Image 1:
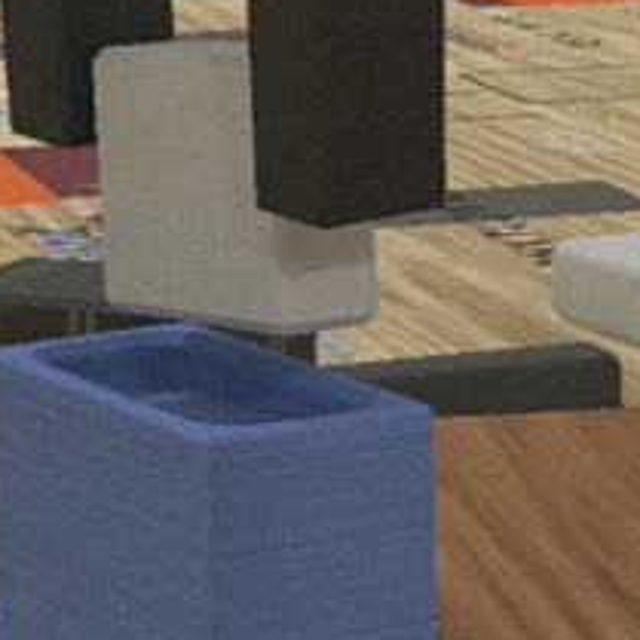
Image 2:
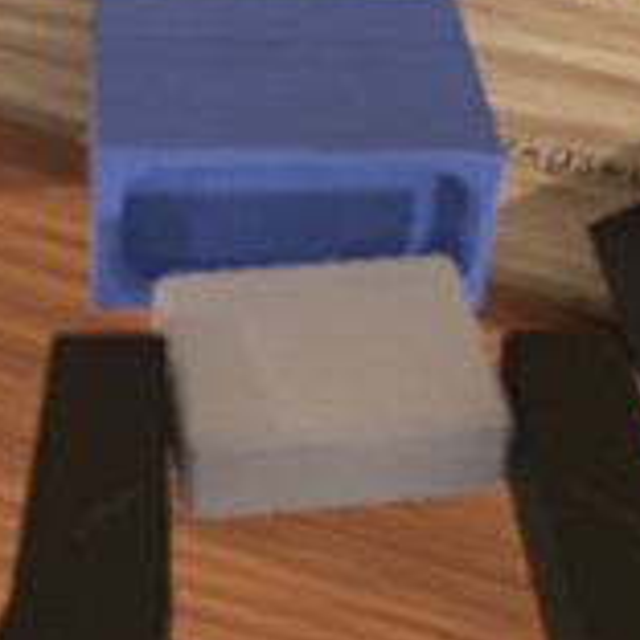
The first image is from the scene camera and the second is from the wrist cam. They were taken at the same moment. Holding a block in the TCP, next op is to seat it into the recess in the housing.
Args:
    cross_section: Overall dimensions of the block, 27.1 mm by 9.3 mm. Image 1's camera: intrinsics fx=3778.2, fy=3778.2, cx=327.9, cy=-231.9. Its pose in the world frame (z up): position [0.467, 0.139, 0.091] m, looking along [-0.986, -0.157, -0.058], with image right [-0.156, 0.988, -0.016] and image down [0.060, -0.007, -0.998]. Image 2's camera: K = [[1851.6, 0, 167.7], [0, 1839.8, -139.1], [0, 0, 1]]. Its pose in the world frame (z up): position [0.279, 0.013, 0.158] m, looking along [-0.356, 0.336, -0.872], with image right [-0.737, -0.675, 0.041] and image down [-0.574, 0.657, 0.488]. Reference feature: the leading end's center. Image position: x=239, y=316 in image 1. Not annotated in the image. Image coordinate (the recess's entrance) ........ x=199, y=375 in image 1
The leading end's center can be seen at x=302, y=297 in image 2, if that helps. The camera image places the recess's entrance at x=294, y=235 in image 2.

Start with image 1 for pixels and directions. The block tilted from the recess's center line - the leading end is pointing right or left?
Right
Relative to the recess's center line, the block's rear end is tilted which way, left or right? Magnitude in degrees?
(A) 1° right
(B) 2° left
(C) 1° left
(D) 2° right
B
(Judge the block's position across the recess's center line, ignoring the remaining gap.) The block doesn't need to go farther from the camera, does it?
No, it doesn't.
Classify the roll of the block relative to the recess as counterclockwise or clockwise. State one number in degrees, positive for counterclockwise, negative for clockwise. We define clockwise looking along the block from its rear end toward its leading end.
+2
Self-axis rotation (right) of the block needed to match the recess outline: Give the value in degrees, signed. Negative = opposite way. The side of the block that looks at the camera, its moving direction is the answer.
-2
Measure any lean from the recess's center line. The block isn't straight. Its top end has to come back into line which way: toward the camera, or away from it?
toward
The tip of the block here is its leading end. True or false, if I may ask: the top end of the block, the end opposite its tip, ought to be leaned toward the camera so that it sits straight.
True
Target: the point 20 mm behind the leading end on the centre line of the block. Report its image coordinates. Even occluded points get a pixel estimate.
x=224, y=53
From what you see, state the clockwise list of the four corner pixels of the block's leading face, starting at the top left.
x=115, y=309, x=197, y=298, x=371, y=324, x=285, y=336
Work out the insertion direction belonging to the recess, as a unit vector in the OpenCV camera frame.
[0.02, 1.00, 0.06]
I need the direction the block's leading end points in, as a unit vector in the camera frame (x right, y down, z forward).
[0.06, 1.00, -0.02]
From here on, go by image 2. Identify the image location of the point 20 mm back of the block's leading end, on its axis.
x=348, y=468
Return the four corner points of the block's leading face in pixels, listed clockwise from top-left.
x=163, y=276, x=442, y=255, x=435, y=317, x=162, y=339
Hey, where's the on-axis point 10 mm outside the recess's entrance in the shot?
x=306, y=312
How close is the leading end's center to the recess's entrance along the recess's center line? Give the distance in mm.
3.9 mm
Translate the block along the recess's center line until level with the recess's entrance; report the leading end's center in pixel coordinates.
x=297, y=268
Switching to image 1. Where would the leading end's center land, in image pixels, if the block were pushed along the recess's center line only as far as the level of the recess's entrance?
x=240, y=367
